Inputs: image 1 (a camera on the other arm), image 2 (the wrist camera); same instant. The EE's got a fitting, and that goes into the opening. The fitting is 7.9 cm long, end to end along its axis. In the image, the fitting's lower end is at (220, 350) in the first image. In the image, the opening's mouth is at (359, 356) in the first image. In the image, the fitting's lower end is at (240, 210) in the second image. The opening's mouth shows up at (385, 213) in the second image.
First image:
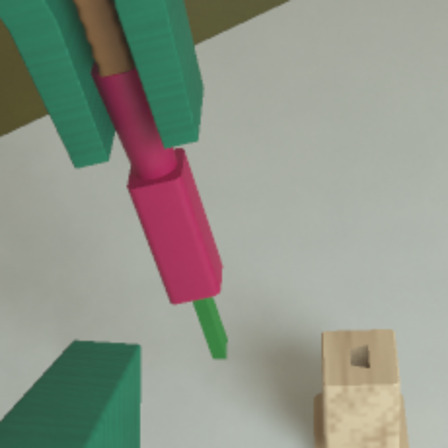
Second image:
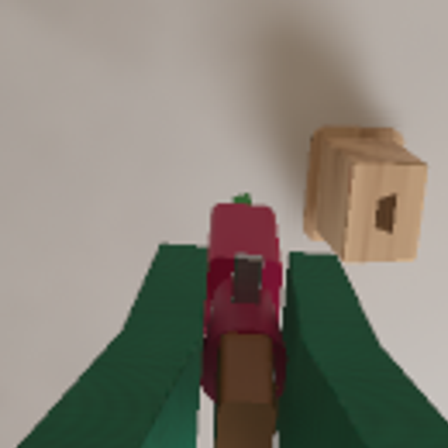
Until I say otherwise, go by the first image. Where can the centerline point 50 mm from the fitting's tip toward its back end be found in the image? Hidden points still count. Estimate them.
(142, 130)

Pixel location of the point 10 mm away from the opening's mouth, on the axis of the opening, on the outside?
(359, 315)

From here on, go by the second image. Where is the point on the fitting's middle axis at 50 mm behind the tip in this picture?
(242, 325)

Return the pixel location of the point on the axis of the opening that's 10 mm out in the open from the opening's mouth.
(405, 231)

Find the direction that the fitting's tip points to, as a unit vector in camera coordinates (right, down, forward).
[0.01, -0.32, 0.95]

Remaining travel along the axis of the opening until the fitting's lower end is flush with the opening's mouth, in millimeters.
1.6 mm

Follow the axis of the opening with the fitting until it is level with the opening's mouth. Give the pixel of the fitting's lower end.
(238, 207)

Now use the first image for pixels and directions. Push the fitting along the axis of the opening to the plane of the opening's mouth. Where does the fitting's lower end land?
(220, 357)

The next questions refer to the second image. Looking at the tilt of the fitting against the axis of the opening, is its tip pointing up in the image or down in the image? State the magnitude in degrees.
down, 1.4°

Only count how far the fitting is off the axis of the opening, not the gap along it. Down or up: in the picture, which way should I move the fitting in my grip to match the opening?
down

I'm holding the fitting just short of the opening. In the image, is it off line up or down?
up

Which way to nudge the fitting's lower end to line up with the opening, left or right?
right

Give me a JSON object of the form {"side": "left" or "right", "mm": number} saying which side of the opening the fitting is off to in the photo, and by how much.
{"side": "left", "mm": 27.6}

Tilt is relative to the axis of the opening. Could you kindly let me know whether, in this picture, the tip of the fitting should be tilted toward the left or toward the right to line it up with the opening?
The tip should be tilted toward the left.

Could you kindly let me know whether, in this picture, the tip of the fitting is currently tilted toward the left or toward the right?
The tip is tilted toward the right.

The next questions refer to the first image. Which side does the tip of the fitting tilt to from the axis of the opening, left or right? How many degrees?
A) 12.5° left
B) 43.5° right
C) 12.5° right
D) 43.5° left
C

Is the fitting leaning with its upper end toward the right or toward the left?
Its upper end is leaning toward the left.
